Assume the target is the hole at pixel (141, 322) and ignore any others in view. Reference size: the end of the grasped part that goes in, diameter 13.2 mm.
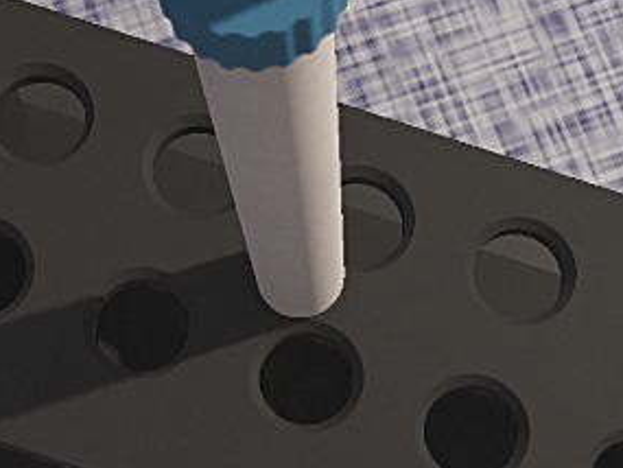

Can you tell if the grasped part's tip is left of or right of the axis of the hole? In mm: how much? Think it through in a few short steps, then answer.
Tip at (300, 276), hole at (141, 322)
Gap along the axis ≈ 0.6 mm
Pushed straight in, it lands at (300, 277)
Its miss has a component of 158.5 px right
Scale that way ≈ 6.66 px/mm
Offset = 158.5 / 6.66 = 23.8 mm
Final answer: 23.8 mm right
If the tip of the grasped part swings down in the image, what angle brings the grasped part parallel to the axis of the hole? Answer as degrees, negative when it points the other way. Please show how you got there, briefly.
Tip at (300, 276)
50 mm back along its center line: (283, 171)
If it were straight, that would be at (312, 163)
The difference has a component of 7.5 px down in the image
At about 8.03 px/mm, that's 7.5 / 8.03 = 0.9 mm
Its tail end leans asin(0.9 / 50) = 1° that way, so its tip points up in the image
Final answer: +1
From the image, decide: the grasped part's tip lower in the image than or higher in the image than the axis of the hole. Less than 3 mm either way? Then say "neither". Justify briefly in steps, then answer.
Tip at (300, 276), hole at (141, 322)
Gap along the axis ≈ 0.6 mm
Pushed straight in, it lands at (300, 277)
Its miss has a component of 46.9 px up in the image
Scale that way ≈ 6.43 px/mm
Offset = 46.9 / 6.43 = 7.3 mm
Final answer: higher
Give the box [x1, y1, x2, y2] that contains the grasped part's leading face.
[261, 239, 339, 314]
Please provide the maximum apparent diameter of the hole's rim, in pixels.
96
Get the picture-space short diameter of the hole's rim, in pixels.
92
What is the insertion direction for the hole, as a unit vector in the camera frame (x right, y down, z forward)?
[-0.05, 0.23, 0.97]
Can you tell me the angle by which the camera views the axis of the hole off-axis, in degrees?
14
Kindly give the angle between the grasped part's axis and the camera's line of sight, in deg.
15
